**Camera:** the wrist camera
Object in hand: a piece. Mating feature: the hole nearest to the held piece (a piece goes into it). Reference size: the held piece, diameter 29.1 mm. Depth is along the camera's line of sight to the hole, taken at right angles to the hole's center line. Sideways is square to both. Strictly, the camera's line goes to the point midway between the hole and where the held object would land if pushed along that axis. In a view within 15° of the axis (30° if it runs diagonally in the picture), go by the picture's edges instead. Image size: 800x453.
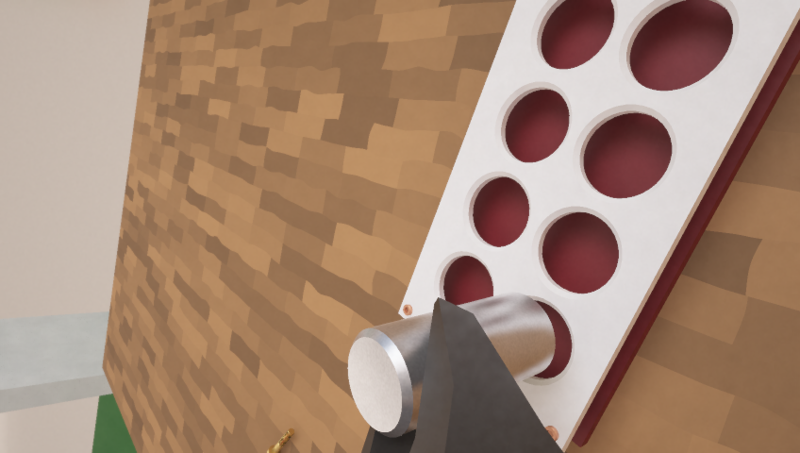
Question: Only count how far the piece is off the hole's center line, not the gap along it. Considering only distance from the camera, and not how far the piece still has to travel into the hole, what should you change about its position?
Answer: Move it farther from the camera
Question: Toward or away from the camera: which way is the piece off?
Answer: Toward the camera
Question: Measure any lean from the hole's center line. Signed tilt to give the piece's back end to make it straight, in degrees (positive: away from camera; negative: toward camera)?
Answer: -8°
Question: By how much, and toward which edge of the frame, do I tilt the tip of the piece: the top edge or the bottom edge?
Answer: 5° toward the bottom edge
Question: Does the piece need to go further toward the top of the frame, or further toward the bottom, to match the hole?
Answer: Further toward the bottom
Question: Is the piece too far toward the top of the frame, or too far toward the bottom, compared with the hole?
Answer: Too far toward the top
